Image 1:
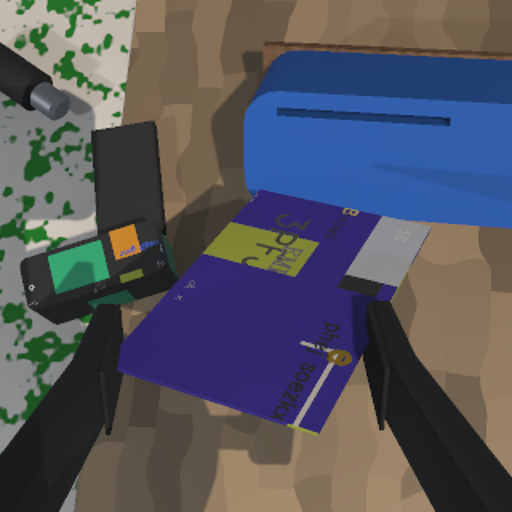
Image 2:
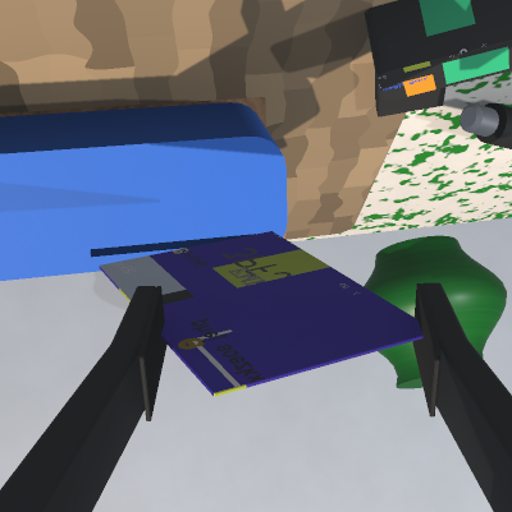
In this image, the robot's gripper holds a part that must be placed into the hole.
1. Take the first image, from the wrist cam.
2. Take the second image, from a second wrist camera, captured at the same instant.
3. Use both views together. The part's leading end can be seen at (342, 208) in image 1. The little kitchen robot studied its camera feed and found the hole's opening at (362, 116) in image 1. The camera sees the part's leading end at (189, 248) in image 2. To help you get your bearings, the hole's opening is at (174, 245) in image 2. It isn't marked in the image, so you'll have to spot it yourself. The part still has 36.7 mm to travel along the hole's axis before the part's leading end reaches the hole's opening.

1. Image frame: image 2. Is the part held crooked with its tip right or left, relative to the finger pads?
Left

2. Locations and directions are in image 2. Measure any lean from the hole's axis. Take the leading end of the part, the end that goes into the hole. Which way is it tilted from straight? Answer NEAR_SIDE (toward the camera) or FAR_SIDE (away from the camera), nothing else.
FAR_SIDE

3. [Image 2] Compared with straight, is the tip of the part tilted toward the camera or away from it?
The tip is tilted 3° away from the camera.

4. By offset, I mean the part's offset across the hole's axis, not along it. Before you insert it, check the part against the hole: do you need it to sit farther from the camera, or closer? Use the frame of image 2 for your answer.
Farther

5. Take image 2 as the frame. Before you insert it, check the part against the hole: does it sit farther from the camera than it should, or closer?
Closer

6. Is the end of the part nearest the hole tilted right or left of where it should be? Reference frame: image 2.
left

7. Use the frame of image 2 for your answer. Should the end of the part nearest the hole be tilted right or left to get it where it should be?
right
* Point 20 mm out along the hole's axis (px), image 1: (357, 140)
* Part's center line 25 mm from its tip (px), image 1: (310, 252)
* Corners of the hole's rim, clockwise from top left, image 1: (276, 107), (451, 117), (449, 126), (276, 115)
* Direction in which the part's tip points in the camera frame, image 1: [0.42, -0.56, 0.71]
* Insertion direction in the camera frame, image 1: [0.17, -0.53, 0.83]
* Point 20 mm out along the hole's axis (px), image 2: (180, 270)
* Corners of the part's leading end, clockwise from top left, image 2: (103, 264), (267, 231), (267, 234), (104, 267)
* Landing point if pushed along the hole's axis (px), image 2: (178, 204)
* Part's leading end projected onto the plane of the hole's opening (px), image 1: (352, 157)
